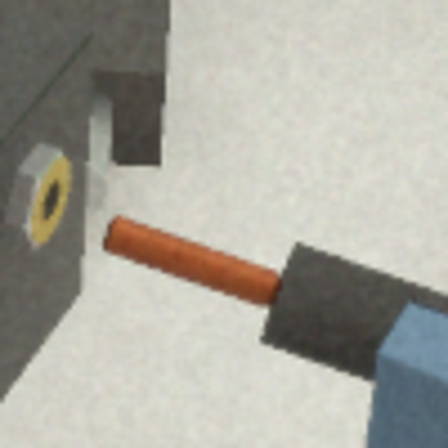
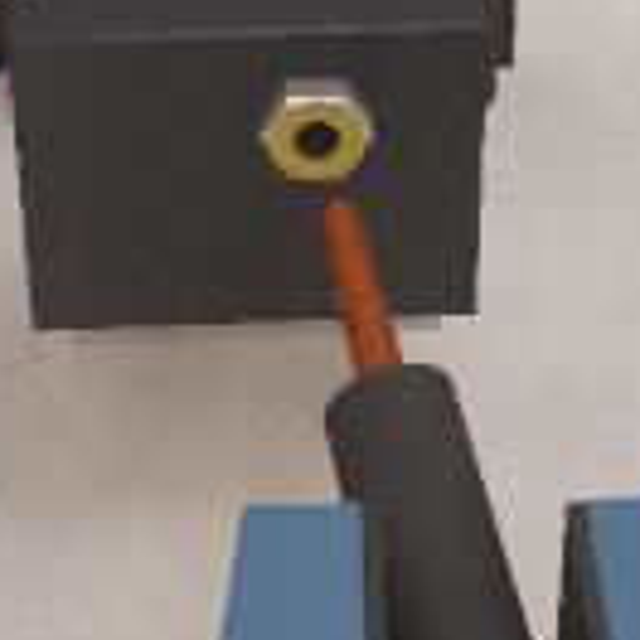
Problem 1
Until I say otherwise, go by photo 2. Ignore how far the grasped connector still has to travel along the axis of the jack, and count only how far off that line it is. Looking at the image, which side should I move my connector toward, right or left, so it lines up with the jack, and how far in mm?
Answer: Left, 1.3 mm
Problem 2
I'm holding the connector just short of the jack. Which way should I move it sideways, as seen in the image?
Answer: Left.
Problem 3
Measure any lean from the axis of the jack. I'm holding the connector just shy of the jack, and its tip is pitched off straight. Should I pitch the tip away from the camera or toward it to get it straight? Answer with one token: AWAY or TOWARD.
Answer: AWAY
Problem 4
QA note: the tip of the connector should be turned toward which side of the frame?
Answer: Right
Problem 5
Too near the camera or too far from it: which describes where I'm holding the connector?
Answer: Too far from it.
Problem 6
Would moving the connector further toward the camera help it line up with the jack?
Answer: Yes
